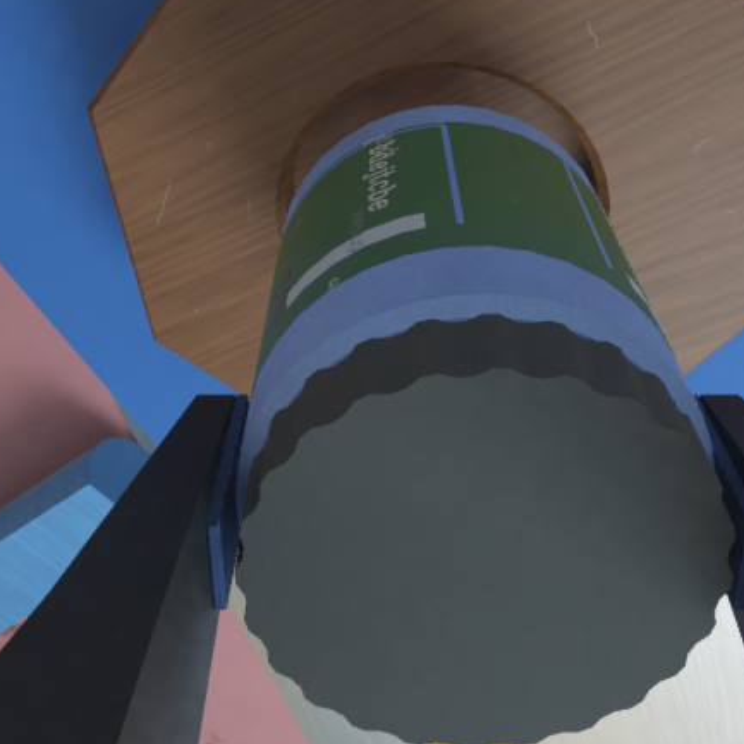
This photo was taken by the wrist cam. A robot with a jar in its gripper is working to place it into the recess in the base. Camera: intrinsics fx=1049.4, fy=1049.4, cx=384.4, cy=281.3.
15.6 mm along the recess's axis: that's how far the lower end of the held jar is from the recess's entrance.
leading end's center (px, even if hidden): [443, 258]
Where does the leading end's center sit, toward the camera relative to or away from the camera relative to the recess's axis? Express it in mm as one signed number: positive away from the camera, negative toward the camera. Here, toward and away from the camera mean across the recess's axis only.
-0.5
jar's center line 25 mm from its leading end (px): [451, 321]
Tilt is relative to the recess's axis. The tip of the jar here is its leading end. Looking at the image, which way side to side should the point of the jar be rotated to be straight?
Right
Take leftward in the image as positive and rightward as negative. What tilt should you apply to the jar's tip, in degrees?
-4°
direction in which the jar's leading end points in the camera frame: [-0.01, -0.46, 0.89]
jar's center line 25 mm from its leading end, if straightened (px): [442, 334]
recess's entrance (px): [441, 219]
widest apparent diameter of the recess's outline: 314 px
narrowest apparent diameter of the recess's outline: 272 px
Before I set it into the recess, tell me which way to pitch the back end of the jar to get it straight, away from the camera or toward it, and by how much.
Away from the camera by 6°
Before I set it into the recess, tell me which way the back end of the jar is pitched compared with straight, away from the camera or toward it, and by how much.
Toward the camera by 6°
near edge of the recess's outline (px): [443, 71]
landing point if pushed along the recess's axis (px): [443, 218]
